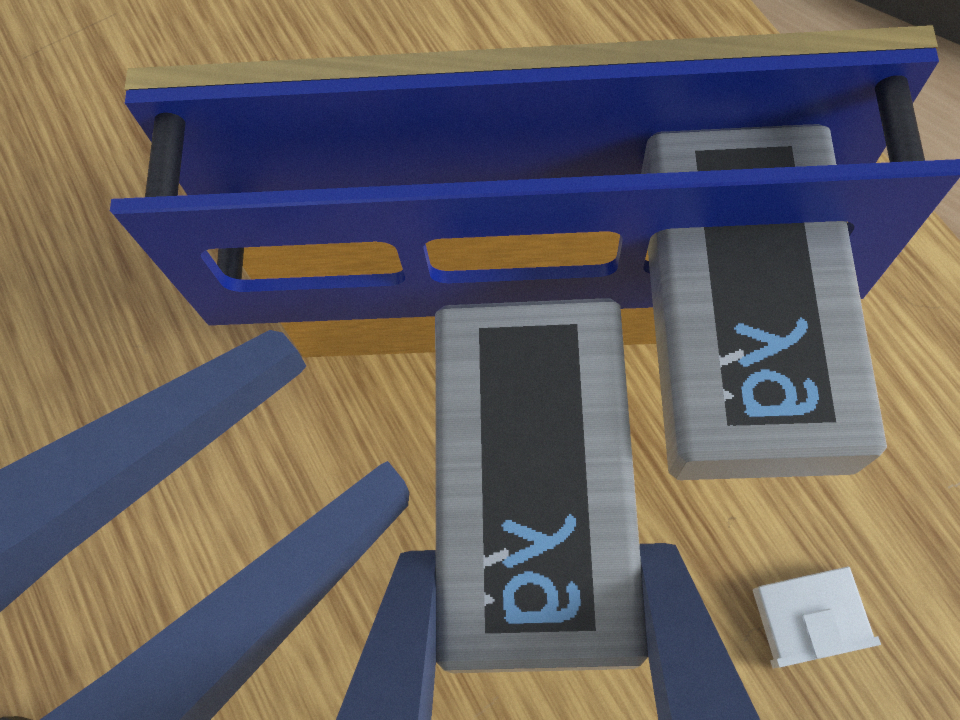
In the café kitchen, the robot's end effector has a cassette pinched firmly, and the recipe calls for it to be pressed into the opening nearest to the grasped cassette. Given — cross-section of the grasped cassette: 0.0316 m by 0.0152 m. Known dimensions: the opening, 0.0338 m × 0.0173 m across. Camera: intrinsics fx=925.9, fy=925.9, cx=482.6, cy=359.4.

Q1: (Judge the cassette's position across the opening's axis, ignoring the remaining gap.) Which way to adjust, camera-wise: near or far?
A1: Near.

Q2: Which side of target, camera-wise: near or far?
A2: Far.

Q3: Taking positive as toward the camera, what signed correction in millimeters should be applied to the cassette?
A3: +5 mm
